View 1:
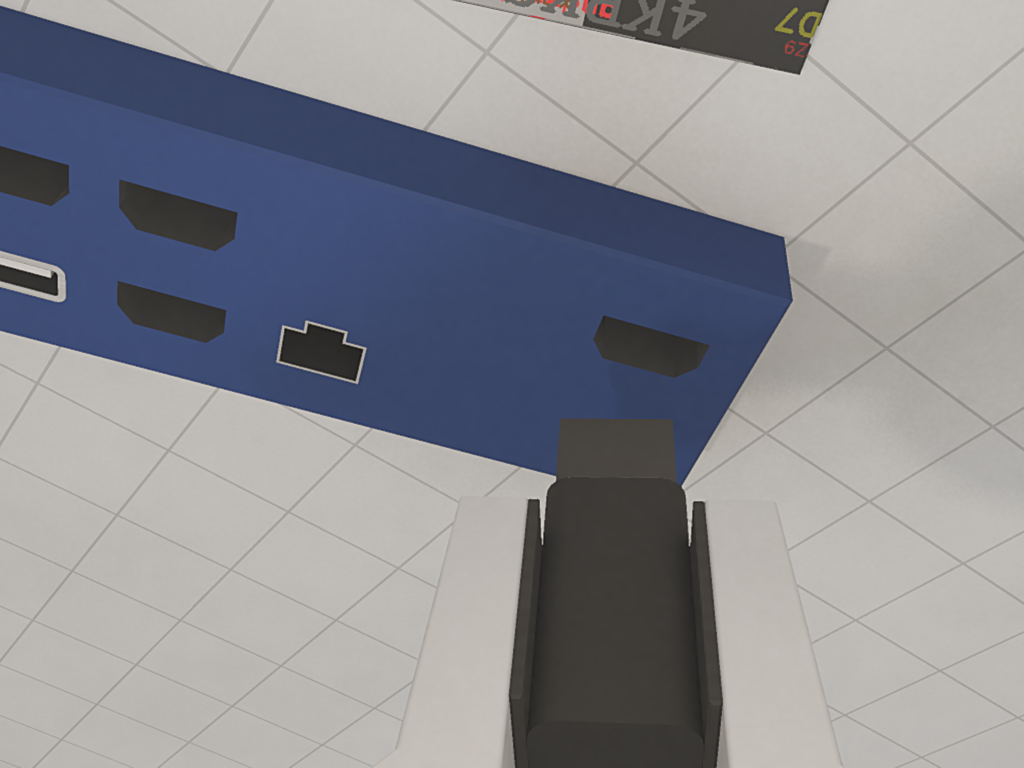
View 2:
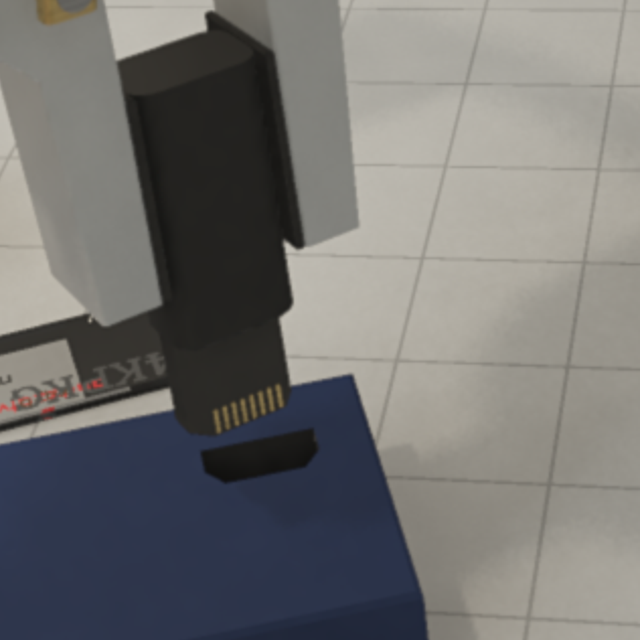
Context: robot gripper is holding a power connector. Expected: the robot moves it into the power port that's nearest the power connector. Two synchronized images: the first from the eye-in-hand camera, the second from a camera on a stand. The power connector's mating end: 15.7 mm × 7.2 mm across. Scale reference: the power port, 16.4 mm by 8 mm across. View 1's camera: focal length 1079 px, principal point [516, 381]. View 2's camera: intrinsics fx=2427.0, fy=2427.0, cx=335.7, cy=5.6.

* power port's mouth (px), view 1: [647, 349]
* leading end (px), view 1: [616, 437]
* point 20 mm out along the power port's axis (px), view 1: [646, 448]
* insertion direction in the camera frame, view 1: [0.10, -0.68, 0.72]
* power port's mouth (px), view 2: [261, 457]
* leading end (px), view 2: [238, 411]
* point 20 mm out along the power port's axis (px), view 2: [244, 344]
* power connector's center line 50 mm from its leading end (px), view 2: [180, 78]
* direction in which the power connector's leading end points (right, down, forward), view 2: [0.13, 0.91, 0.40]
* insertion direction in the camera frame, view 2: [0.10, 0.86, 0.50]
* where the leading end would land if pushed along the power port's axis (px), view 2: [250, 488]
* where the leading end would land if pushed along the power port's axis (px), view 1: [618, 372]
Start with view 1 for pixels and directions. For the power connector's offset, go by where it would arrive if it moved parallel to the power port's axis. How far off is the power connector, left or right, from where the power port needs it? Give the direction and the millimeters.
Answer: 4.2 mm left
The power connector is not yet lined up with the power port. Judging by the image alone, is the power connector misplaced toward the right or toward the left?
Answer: Toward the left
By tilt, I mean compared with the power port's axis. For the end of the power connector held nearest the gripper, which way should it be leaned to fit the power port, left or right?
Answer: left
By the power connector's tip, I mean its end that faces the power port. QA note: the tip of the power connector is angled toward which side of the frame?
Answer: Left
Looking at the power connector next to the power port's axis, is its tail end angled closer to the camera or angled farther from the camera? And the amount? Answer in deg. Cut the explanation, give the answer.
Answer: closer, 7 degrees
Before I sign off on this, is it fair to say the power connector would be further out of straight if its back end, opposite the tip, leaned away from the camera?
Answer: No
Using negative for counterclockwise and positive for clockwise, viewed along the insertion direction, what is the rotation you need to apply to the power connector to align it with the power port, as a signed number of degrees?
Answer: +19°
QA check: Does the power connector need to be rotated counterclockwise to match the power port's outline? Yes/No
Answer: No
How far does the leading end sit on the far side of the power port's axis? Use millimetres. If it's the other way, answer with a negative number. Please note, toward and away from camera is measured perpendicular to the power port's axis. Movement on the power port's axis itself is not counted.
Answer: 4.8
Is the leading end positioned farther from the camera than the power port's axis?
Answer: yes
